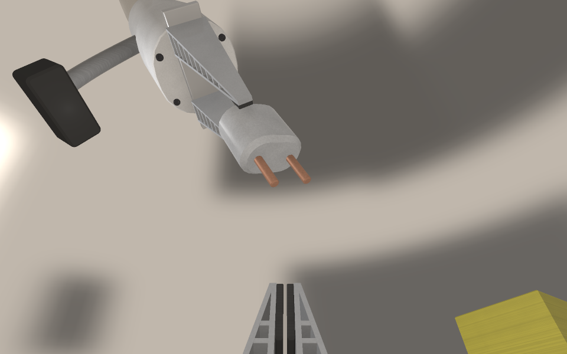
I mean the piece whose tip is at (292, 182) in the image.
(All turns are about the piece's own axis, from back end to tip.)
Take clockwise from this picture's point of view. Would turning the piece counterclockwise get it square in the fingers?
Yes
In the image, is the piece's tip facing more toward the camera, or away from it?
Toward
